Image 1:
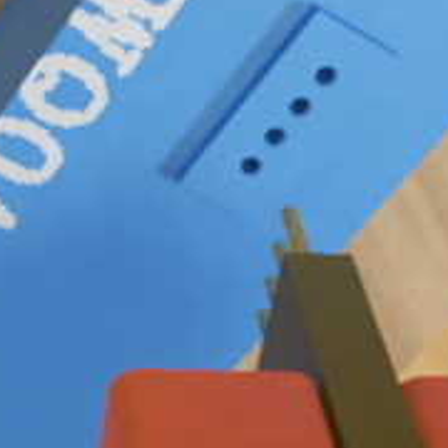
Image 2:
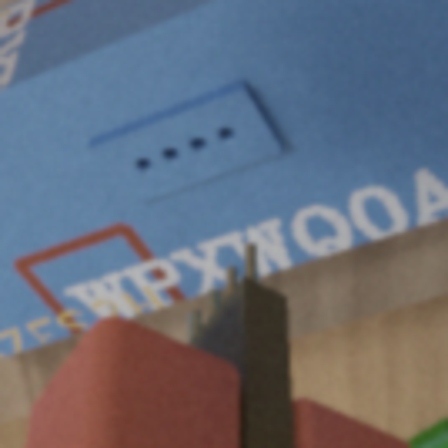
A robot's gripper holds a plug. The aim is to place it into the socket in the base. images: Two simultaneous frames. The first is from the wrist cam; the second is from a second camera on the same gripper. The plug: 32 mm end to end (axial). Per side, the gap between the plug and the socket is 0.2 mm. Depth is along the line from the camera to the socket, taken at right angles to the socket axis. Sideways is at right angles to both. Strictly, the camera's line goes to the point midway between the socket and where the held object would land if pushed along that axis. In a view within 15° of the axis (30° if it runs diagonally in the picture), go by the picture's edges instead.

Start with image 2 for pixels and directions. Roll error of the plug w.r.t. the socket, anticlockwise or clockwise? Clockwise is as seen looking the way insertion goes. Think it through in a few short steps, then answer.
Across its tip, its midline runs from [216, 278] to [228, 284]
Matched to the socket, that would run from [219, 276] to [226, 286]
So it's rolled about 30° anticlockwise
=> Anticlockwise
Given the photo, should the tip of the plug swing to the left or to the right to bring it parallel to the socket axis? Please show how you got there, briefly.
Tip at [222, 281]
10 mm back along its center line: [222, 379]
If it were straight, that would be at [209, 386]
The difference has a component of 12.0 px to the right
At about 14.61 px/mm, that's 12.0 / 14.61 = 0.8 mm
Its back end leans asin(0.8 / 10) = 5° that way, so its tip points to the left
=> Right
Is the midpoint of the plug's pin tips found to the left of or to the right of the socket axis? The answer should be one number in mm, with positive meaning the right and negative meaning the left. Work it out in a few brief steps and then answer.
Tip at [222, 281], socket at [184, 150]
Gap along the axis ≈ 13.8 mm
Pushed straight in, it lands at [238, 156]
Its miss has a component of 54.3 px to the right
Scale that way ≈ 12.48 px/mm
Offset = 54.3 / 12.48 = 4.4 mm
=> 4.4
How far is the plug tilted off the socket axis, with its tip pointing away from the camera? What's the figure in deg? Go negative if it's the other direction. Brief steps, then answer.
Tip at [222, 281]
10 mm back along its center line: [222, 379]
If it were straight, that would be at [209, 386]
The difference has a component of 7.8 px nearer to the camera
At about 9.39 px/mm, that's 7.8 / 9.39 = 0.8 mm
Its back end leans asin(0.8 / 10) = 5° that way, so its tip points further from the camera
=> 5
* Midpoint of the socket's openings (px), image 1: [287, 122]
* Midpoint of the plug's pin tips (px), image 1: [276, 264]
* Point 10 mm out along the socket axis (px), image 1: [330, 201]
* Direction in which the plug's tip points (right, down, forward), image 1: [0.04, -0.63, 0.78]
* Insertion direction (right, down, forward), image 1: [0.00, -0.54, 0.84]
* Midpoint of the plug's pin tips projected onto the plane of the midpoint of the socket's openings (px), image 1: [223, 149]
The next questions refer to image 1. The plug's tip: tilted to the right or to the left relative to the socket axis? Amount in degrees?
5 degrees right
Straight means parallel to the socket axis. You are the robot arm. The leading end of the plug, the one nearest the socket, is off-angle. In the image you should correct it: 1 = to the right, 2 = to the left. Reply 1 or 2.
2
